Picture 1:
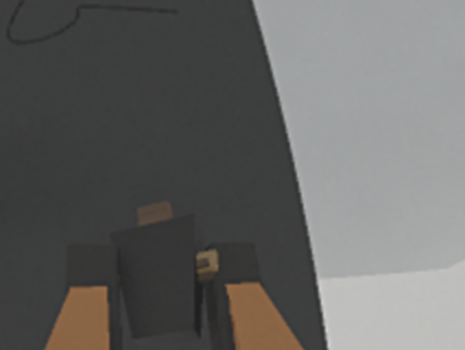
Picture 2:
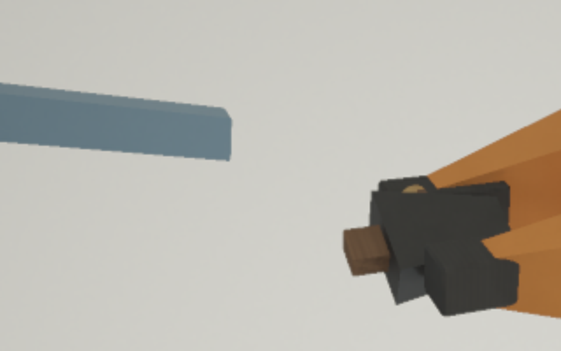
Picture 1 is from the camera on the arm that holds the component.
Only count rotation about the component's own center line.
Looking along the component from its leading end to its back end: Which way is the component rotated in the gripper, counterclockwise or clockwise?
Clockwise
